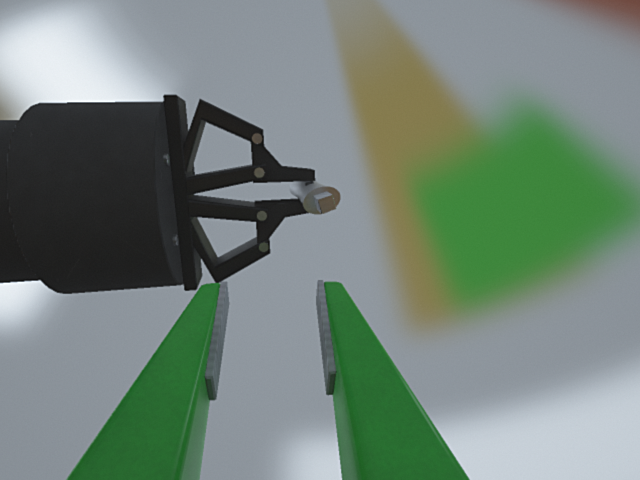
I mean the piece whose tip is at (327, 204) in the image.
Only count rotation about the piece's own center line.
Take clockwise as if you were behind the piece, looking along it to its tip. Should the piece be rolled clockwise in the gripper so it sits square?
No
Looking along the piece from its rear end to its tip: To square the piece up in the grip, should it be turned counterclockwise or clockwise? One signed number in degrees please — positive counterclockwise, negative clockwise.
16
